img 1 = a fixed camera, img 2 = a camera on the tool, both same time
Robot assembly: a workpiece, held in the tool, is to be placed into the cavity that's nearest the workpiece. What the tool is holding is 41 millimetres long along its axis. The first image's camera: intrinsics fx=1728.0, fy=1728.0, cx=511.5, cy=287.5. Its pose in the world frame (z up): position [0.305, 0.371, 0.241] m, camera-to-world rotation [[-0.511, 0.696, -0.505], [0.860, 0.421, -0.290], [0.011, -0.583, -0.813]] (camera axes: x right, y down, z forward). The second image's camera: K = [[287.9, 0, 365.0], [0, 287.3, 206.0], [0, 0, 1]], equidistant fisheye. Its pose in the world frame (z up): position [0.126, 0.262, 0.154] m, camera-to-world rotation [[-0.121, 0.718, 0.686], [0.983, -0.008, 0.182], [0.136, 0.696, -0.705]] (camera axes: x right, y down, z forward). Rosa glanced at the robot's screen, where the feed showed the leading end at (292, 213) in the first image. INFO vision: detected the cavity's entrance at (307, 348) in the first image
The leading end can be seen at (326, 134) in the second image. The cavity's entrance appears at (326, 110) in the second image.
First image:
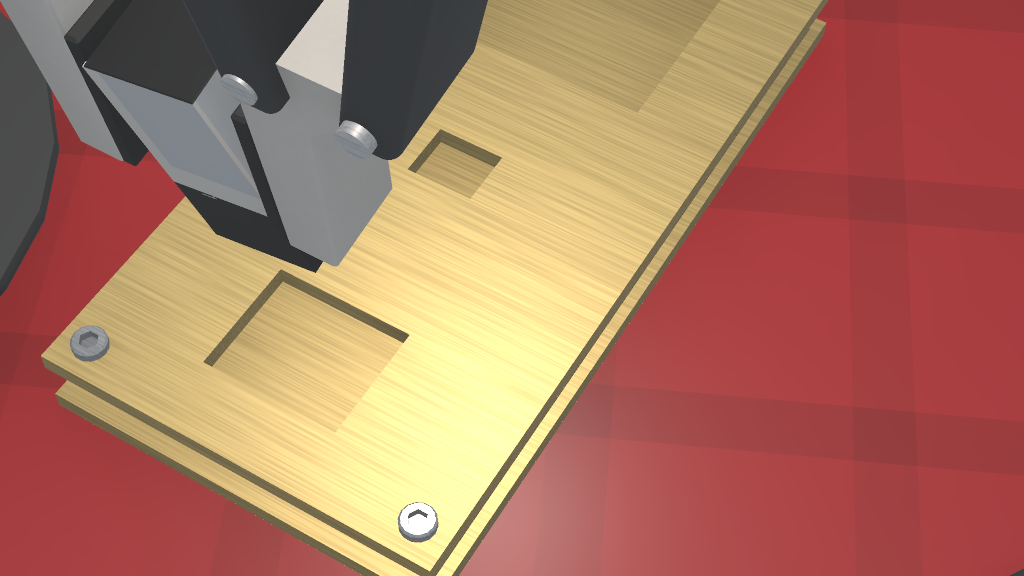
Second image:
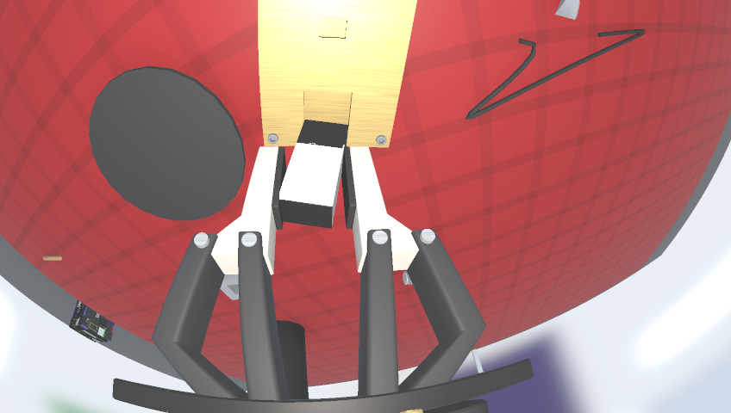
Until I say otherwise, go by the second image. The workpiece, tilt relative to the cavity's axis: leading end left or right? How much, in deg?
Right, 12.5 degrees
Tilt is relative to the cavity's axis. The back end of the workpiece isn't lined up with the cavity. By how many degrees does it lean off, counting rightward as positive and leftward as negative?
-12.5°
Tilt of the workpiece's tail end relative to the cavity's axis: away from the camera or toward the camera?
Away
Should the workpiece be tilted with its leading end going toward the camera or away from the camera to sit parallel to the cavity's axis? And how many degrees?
Away, 11.6 degrees
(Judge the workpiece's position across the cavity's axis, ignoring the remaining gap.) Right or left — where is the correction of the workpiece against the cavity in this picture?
Right
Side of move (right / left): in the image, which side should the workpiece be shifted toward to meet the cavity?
Right
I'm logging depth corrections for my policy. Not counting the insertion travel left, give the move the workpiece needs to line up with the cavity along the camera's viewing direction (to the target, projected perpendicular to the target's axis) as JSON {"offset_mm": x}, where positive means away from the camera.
{"offset_mm": 2.7}
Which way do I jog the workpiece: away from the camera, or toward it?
away
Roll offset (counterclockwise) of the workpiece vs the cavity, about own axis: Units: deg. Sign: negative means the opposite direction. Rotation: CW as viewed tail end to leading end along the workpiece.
0.3
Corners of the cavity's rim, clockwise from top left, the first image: (280, 269), (409, 334), (335, 432), (203, 362)
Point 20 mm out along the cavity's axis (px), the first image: (295, 273)
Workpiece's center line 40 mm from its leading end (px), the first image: (171, 44)
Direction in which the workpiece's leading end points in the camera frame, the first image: [0.27, 0.49, 0.83]
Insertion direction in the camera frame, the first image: [-0.01, 0.58, 0.81]
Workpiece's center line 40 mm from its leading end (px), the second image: (306, 212)
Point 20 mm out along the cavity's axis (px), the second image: (328, 128)
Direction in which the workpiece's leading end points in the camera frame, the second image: [0.09, -0.82, 0.56]
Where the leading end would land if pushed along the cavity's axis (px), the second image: (324, 105)
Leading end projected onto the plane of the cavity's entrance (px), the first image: (310, 333)
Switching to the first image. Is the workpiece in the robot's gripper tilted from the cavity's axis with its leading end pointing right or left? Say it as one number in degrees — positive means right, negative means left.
16.9
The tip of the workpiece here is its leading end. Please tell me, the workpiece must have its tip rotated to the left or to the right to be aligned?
To the left.
